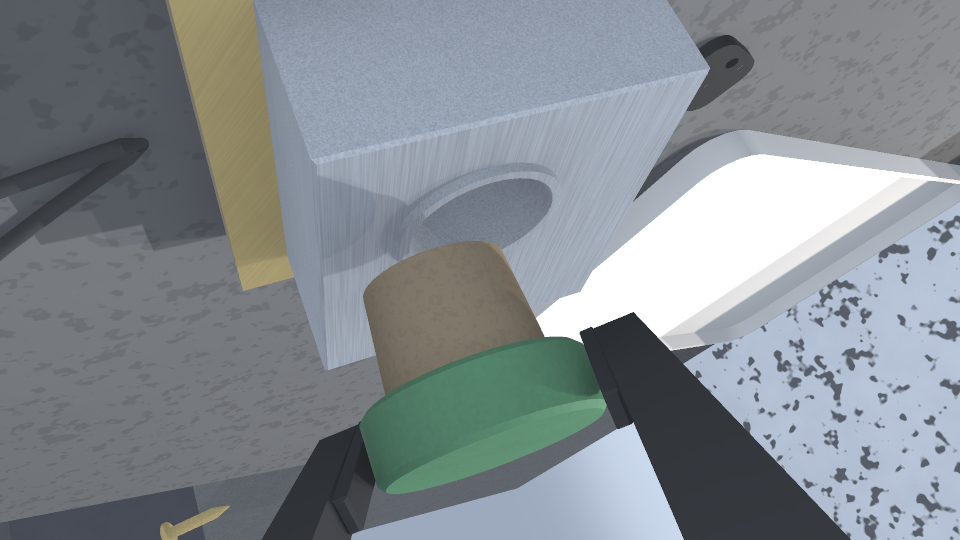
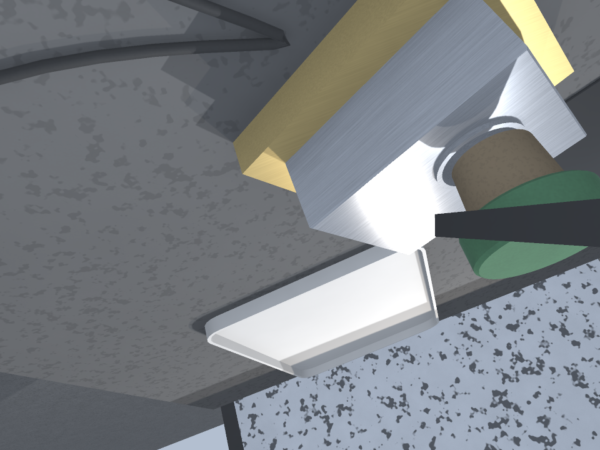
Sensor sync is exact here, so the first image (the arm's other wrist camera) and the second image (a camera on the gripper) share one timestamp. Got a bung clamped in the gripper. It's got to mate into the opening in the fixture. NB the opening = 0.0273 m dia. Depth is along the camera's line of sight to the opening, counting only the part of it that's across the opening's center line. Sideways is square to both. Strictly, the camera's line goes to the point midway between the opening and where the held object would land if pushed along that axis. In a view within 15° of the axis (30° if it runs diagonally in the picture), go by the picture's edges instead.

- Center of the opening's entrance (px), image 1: (482, 224)
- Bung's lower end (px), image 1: (433, 277)
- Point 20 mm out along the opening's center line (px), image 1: (526, 323)
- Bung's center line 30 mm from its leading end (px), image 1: (496, 452)
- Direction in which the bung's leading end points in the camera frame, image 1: [-0.34, -0.88, 0.34]
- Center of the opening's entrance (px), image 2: (481, 158)
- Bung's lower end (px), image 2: (491, 159)
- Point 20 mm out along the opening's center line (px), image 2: (515, 206)
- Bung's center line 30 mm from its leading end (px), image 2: (546, 247)
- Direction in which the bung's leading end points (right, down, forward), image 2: [-0.24, -0.83, 0.50]
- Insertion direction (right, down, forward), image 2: [-0.29, -0.80, 0.52]
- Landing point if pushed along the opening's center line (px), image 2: (476, 137)
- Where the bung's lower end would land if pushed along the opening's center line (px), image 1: (415, 231)
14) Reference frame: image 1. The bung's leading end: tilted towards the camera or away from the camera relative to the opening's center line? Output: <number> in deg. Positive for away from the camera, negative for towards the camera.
-3
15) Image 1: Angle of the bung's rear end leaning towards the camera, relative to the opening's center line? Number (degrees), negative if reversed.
-3
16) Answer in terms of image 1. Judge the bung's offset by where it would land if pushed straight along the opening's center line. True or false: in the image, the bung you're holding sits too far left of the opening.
True
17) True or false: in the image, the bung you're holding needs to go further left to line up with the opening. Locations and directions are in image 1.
False
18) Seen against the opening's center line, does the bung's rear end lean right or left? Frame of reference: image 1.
Left
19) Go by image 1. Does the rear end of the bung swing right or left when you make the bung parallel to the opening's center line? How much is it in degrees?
Right, 2 degrees
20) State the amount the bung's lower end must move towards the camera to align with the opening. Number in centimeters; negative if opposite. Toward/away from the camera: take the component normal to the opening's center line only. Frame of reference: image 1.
-0.79
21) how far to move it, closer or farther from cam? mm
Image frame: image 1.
farther, 7.9 mm
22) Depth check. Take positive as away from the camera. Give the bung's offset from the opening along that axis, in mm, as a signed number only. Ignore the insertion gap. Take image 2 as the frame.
-13.4
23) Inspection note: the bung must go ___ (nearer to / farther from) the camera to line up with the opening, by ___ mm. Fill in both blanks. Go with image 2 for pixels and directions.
Farther from, 13.4 mm
